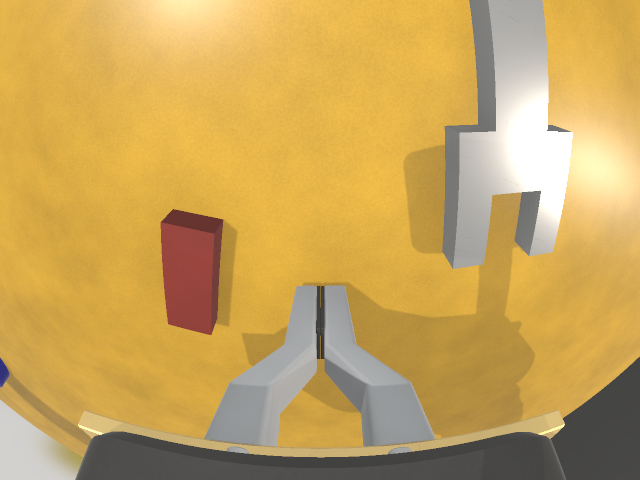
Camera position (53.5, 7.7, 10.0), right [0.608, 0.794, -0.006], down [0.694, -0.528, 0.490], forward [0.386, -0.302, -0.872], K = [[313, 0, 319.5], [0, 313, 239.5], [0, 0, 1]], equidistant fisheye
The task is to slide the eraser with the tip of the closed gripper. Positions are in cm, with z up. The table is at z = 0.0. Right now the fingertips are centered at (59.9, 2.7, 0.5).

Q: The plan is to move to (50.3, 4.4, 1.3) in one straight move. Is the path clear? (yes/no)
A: yes

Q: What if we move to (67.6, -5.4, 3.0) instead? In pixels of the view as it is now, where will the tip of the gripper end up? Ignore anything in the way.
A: (290, 460)
